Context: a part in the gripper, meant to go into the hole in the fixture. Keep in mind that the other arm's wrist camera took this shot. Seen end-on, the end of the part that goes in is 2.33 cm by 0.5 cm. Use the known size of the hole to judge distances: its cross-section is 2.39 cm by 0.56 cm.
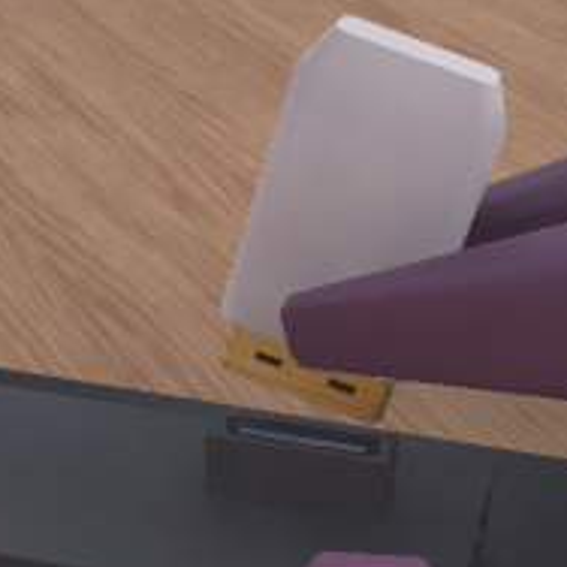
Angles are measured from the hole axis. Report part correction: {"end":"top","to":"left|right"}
{"end":"top","to":"left"}

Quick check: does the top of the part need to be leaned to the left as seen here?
Yes.

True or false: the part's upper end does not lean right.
false

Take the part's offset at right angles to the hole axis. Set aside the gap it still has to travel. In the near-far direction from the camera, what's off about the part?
It's too near the camera.

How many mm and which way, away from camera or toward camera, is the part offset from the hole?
8.7 mm toward the camera.
